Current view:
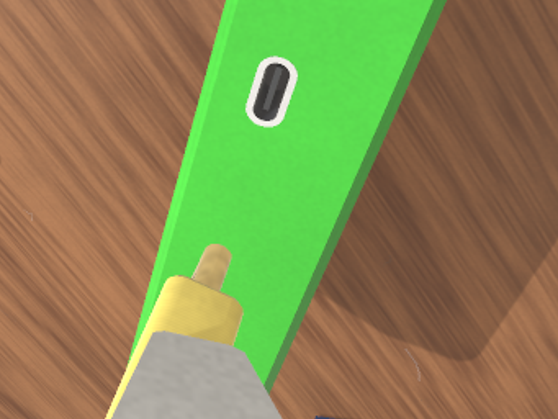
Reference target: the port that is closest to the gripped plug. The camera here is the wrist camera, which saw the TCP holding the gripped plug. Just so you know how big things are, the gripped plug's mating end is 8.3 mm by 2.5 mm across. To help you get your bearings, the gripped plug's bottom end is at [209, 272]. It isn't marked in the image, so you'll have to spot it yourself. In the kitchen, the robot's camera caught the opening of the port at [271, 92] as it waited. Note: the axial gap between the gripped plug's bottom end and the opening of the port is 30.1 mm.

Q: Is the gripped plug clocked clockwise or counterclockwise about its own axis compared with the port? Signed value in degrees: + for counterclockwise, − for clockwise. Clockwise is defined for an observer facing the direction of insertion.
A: -5
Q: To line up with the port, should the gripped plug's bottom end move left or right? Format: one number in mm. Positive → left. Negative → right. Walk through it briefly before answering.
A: Tip at [209, 272], port at [271, 92]
Gap along the axis ≈ 30.1 mm
Pushed straight in, it lands at [275, 90]
Its miss has a component of 3.1 px right
Scale that way ≈ 8.31 px/mm
Offset = 3.1 / 8.31 = 0.4 mm
Answer: 0.4
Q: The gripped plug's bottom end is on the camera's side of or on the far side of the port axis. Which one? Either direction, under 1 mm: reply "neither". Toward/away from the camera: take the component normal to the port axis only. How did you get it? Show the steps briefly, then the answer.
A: Tip at [209, 272], port at [271, 92]
Gap along the axis ≈ 30.1 mm
Pushed straight in, it lands at [275, 90]
Its miss has a component of 3.9 px towards the camera
Scale that way ≈ 6.69 px/mm
Offset = 3.9 / 6.69 = 0.6 mm
Answer: neither
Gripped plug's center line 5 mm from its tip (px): [193, 313]
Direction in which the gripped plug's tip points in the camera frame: [0.26, -0.52, 0.81]
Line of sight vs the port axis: 36°
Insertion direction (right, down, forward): [0.26, -0.52, 0.81]
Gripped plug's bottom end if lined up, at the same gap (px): [203, 274]
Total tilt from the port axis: 0°
